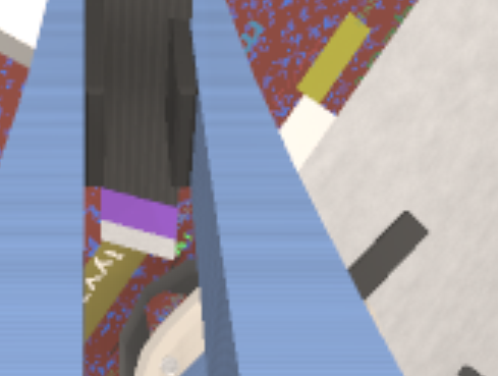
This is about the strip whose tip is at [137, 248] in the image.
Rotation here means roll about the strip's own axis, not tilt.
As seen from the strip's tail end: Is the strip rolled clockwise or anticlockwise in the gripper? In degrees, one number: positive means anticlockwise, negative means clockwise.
-19.5
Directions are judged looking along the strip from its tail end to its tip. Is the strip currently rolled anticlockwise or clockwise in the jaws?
clockwise
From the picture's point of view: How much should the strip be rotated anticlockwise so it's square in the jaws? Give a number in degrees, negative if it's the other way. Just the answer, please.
19.5
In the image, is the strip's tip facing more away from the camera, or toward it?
away
